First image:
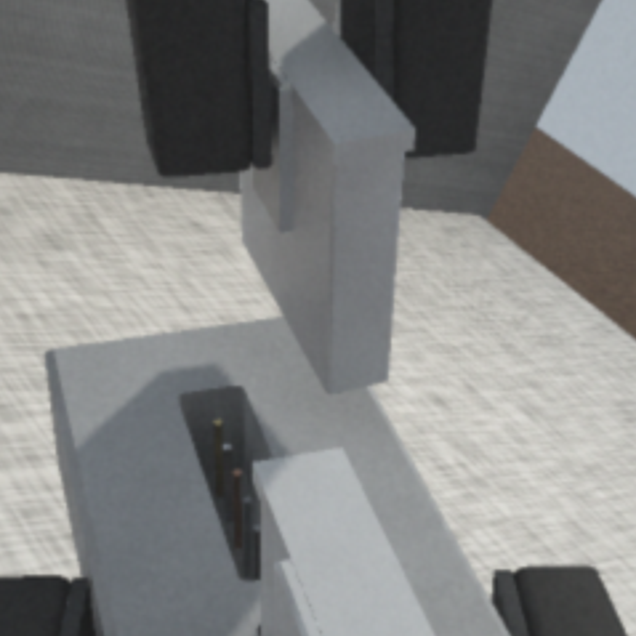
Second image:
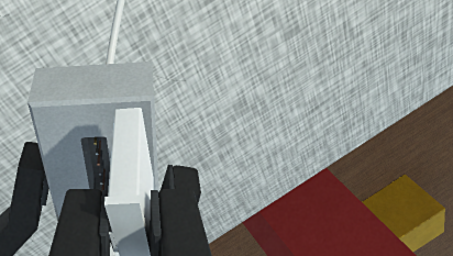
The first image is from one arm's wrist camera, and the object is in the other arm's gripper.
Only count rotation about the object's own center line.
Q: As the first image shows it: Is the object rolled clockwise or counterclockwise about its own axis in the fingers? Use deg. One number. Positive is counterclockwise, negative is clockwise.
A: 8
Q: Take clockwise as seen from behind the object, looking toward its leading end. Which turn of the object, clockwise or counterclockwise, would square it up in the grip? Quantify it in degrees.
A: clockwise, 8 degrees
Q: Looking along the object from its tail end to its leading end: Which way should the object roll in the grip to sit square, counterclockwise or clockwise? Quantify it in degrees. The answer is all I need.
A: clockwise, 8 degrees
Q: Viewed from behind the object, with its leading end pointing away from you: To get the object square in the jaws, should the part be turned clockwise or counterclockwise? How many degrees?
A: clockwise, 8 degrees
